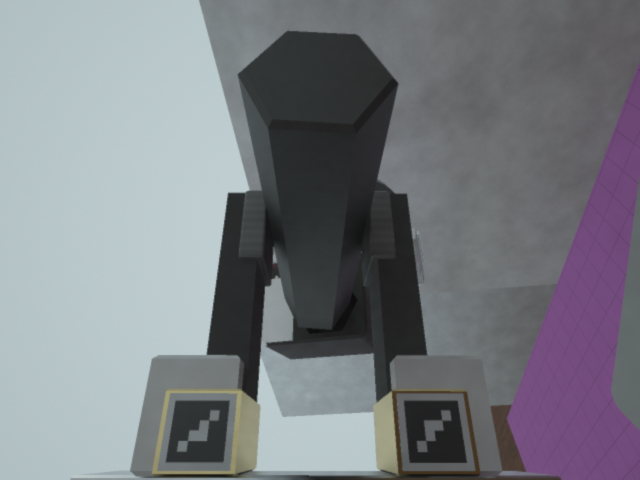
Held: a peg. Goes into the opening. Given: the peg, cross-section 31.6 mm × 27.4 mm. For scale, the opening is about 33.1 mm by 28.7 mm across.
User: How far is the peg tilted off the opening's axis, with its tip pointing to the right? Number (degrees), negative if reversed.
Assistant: -20
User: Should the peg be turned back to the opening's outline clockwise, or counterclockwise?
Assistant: counterclockwise
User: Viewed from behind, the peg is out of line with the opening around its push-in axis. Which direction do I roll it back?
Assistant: Counterclockwise
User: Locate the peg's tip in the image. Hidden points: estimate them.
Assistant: (317, 301)
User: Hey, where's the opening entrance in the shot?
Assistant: (325, 303)
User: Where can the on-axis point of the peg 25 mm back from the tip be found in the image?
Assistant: (317, 282)
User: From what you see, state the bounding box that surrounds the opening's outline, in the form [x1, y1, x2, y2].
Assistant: [296, 275, 355, 333]
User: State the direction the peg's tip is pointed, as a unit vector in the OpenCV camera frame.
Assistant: [-0.01, 0.48, 0.88]
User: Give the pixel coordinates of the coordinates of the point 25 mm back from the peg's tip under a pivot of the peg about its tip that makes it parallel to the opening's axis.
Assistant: (297, 282)
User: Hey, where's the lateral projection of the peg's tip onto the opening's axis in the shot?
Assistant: (322, 300)
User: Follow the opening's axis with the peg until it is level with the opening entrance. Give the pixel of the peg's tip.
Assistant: (320, 304)
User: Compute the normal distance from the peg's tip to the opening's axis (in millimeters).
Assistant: 2.6
